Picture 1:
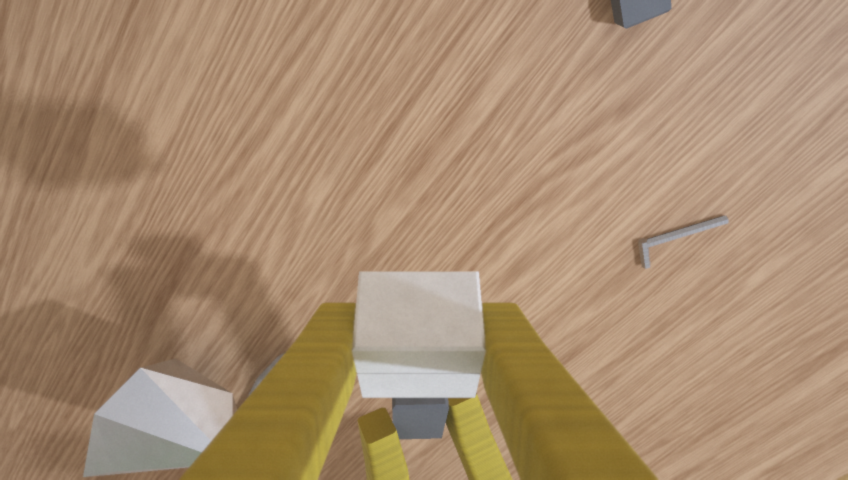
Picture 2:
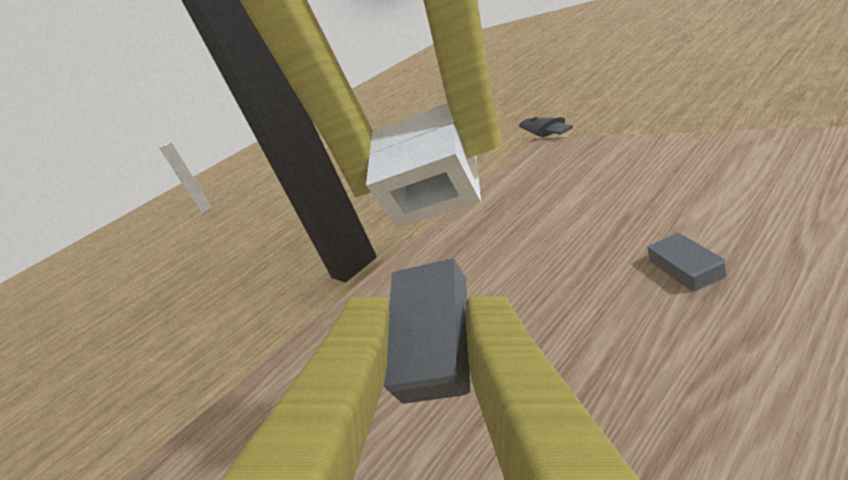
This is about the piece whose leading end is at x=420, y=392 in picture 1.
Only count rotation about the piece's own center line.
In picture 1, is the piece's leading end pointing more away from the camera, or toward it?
Toward
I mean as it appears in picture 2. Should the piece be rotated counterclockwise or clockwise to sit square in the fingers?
Clockwise
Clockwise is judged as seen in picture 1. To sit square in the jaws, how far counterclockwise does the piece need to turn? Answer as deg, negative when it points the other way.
22
